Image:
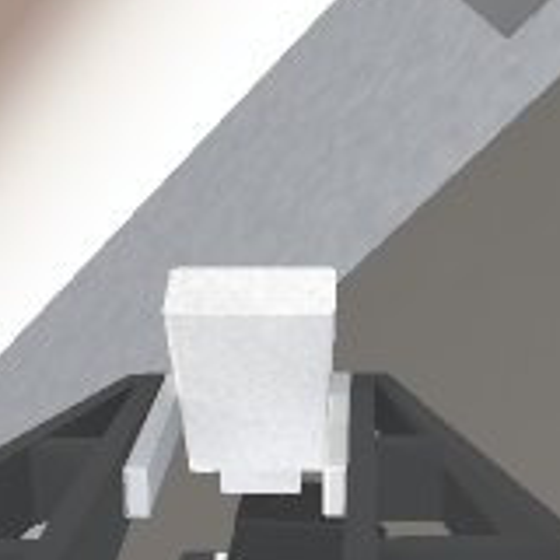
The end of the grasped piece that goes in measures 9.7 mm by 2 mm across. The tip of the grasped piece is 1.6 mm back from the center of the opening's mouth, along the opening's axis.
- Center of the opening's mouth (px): [305, 501]
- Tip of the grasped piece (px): [261, 488]
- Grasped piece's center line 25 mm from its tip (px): [252, 320]
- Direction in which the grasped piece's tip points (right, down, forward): [-0.01, 0.83, 0.55]
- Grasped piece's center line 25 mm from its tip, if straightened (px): [253, 320]
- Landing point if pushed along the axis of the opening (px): [262, 498]
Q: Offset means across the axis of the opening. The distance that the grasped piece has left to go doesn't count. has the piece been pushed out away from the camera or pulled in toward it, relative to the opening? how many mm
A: pushed out away from the camera, 1 mm
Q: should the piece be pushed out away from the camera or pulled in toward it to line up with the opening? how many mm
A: pulled in toward the camera, 1 mm
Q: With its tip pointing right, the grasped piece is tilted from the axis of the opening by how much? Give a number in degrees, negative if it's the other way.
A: 0
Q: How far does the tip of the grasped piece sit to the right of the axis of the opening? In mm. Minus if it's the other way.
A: -5
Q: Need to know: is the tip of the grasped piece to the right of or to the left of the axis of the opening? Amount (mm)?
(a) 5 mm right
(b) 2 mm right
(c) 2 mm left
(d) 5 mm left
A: d
